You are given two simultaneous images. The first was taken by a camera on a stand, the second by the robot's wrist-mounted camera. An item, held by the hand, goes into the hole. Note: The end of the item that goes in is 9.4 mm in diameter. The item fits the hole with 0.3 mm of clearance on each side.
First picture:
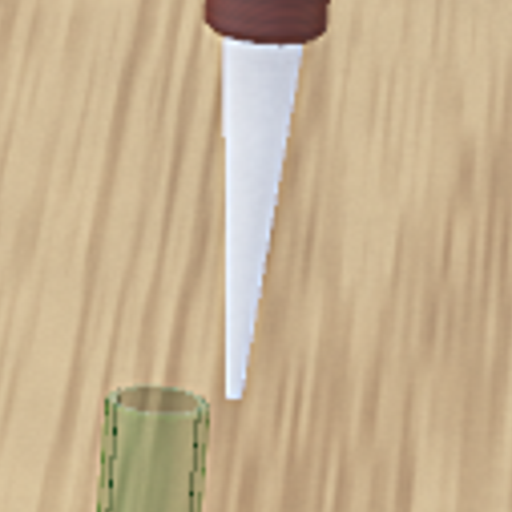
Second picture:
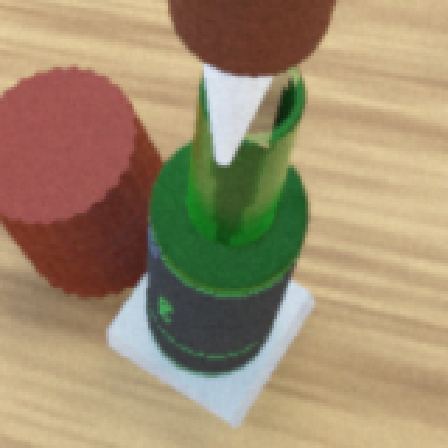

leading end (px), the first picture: (233,396)
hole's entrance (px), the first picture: (158,400)
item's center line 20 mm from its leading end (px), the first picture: (247,234)
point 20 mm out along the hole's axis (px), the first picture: (171,239)
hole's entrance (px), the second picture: (252,92)
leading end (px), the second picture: (223,156)
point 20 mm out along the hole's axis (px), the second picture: (265,27)
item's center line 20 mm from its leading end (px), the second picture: (233,97)
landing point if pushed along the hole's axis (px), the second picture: (222,161)
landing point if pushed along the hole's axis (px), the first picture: (232,410)
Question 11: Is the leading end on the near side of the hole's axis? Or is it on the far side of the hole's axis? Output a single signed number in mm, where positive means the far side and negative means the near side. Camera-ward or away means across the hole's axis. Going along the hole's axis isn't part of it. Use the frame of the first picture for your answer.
-1
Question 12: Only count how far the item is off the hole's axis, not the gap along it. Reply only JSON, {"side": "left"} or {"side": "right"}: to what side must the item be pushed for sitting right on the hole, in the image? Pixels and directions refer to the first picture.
{"side": "left"}
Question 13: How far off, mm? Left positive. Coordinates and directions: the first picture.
-9 mm
